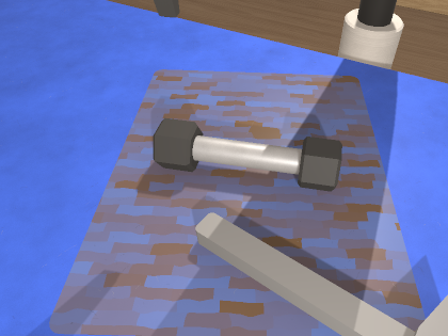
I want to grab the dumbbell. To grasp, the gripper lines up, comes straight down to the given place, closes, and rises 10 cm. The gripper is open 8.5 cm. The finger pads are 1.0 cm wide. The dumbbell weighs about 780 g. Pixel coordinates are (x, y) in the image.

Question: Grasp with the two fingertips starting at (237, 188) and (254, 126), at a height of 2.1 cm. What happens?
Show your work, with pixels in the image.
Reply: Way in: clear.
The fingers overlap it by 1.3 cm from their tips.
Width at the pads: 2.3 cm
Once gripped, the pads press on it head-on.
Weight: about 780 g
Center of mass: (247, 154), 0.1 cm horizontally from the middle of where it's gripped
The pads can hold that.
Answer: It's held firmly, and lifts cleanly.
